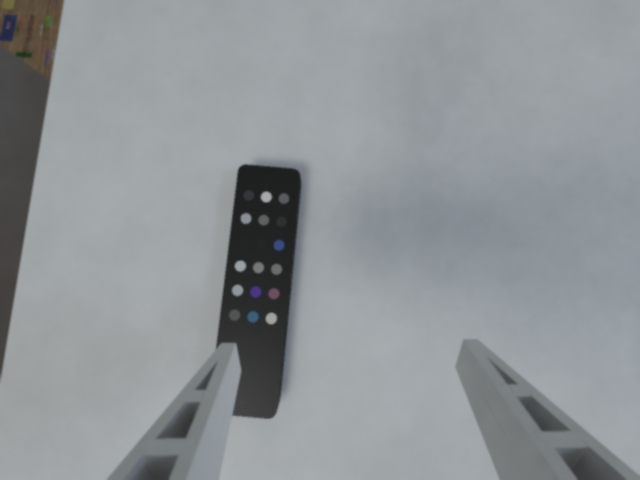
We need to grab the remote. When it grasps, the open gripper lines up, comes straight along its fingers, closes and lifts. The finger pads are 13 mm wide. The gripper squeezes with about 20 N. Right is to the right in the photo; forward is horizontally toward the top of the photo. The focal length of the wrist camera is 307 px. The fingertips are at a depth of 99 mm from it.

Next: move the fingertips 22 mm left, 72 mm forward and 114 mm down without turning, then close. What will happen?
A finger hits the remote on the way in.

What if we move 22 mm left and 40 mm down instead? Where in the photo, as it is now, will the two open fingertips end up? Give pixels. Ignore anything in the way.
(212, 333) and (370, 331)

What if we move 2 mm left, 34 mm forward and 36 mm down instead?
(257, 256) and (414, 254)
